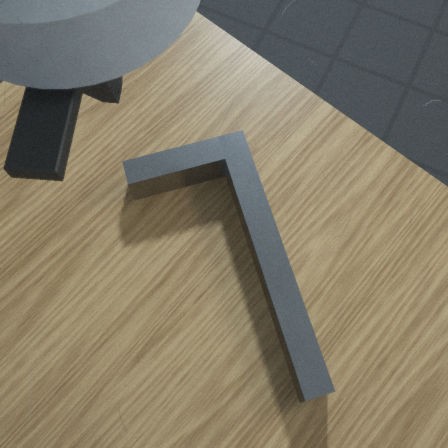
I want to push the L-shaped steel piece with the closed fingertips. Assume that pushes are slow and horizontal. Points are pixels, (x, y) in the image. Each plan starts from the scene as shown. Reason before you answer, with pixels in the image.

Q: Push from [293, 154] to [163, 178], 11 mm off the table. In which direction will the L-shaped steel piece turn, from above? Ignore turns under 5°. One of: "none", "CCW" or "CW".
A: Center of mass: [242, 232]
Looking along the push, its line passes 39 mm right of the center of mass.
Pushing on the right turns it counterclockwise.
Answer: CCW

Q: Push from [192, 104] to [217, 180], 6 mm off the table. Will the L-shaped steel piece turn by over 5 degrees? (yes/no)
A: Center of mass: [242, 232]
Looking along the push, its line passes 4 mm right of the center of mass.
That leaves almost no lever to turn it.
Answer: no

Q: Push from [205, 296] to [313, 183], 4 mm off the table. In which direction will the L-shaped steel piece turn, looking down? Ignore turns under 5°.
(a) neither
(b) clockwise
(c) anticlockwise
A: Center of mass: [242, 232]
Looking along the push, its line passes 8 mm right of the center of mass.
Pushing on the right turns it counterclockwise.
Answer: c

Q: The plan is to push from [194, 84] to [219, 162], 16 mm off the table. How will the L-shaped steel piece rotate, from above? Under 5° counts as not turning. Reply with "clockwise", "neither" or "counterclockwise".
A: Center of mass: [242, 232]
Looking along the push, its line passes 1 mm right of the center of mass.
That leaves almost no lever to turn it.
Answer: neither

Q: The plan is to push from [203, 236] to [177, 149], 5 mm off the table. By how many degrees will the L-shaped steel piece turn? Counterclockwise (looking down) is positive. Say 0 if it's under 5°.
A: Center of mass: [242, 232]
Looking along the push, its line passes 20 mm left of the center of mass.
Pushing on the left turns it clockwise.
Answer: -9
